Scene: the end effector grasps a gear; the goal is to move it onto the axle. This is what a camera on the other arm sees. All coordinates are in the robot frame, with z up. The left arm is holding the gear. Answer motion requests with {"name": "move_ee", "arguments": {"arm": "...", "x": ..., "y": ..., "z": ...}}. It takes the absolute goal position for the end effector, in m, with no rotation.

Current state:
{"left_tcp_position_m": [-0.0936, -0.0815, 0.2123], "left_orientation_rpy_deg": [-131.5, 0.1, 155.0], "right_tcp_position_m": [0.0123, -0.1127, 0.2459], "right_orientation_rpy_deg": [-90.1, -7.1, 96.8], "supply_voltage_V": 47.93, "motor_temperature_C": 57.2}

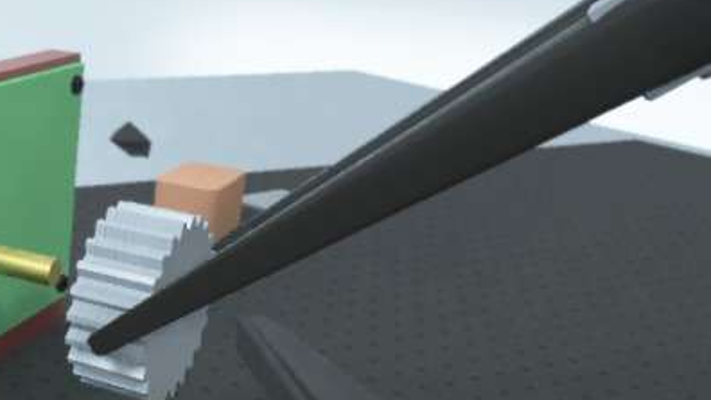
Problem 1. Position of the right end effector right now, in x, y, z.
[0.0123, -0.1127, 0.2459]
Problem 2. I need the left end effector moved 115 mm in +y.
{"name": "move_ee", "arguments": {"arm": "left", "x": -0.0936, "y": 0.0335, "z": 0.2123}}
